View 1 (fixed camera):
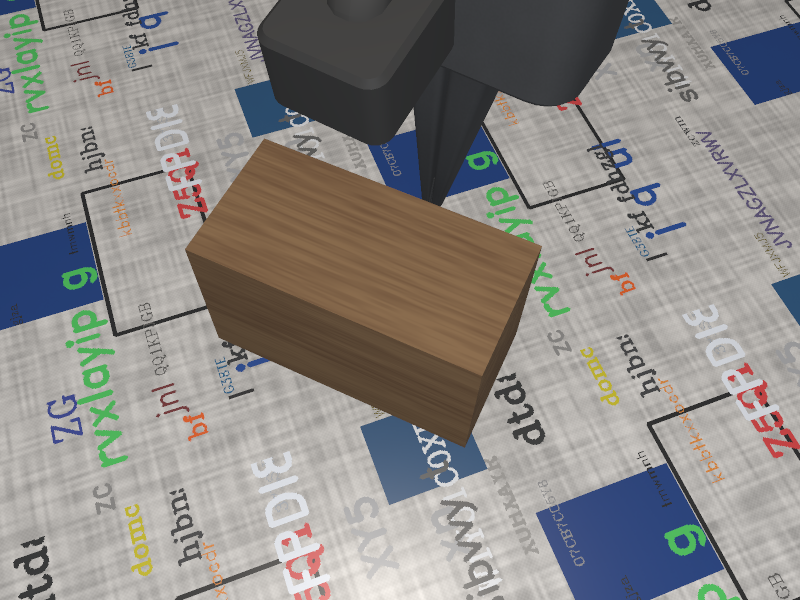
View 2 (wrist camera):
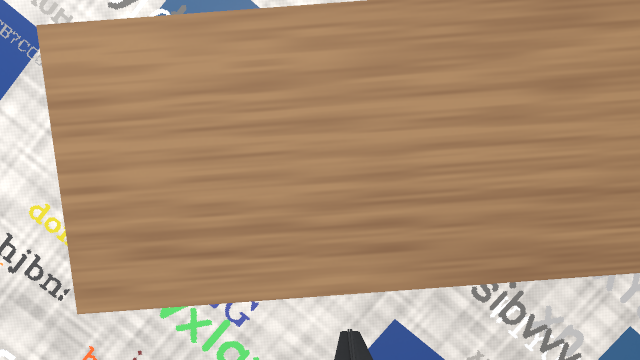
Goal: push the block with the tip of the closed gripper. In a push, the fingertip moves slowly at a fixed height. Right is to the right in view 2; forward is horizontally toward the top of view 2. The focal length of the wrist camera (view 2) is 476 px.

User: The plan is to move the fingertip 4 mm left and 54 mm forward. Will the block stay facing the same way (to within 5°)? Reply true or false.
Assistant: true

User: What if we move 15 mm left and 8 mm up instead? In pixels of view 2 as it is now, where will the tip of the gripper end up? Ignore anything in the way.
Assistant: (297, 353)
